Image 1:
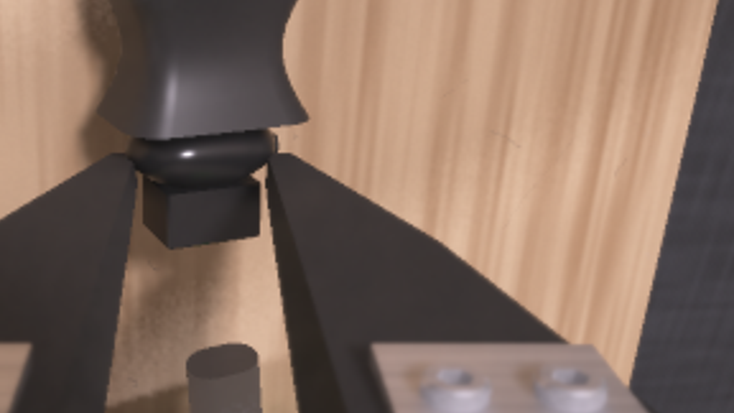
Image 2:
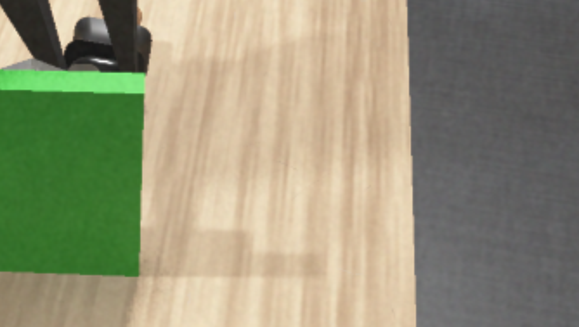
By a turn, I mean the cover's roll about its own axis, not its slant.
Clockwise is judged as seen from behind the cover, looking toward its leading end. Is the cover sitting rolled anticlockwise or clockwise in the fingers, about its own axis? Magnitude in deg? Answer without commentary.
anticlockwise, 22 degrees
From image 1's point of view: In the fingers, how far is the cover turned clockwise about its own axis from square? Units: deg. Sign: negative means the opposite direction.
-22
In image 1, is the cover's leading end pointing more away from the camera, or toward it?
away
